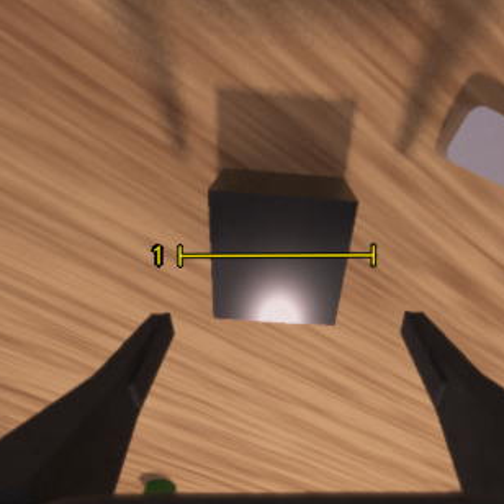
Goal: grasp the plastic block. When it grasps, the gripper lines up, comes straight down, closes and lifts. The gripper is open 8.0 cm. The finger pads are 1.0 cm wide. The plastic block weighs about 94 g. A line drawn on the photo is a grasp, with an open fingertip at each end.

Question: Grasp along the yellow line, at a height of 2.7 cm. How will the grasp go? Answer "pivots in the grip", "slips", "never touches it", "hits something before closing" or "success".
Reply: success
